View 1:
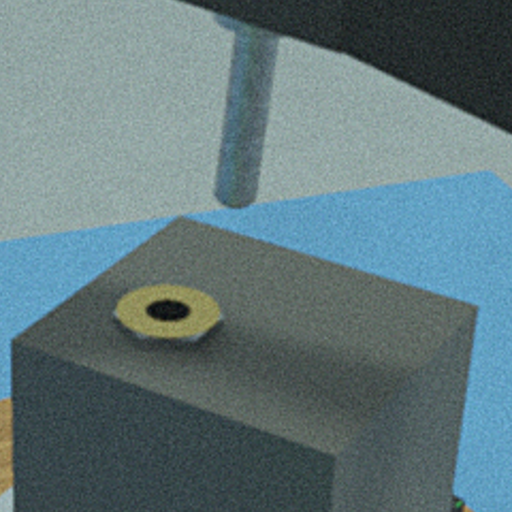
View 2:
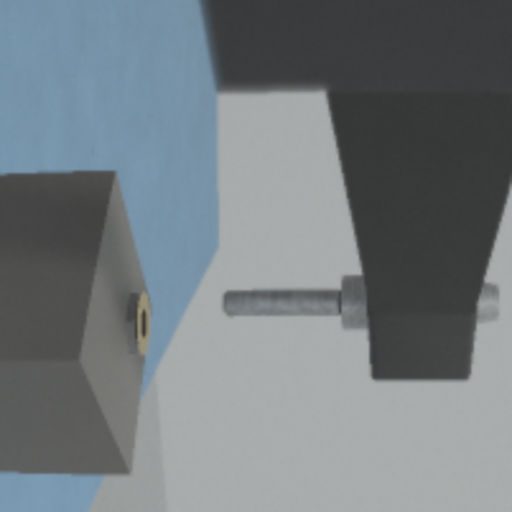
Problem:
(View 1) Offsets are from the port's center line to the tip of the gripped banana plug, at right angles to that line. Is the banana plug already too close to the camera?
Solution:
Yes
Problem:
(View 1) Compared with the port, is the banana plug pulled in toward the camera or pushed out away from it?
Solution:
Pulled in
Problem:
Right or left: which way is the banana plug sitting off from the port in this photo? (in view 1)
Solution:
right
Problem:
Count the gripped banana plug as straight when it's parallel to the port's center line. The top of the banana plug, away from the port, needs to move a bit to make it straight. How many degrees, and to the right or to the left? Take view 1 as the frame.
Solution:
4.1° to the left
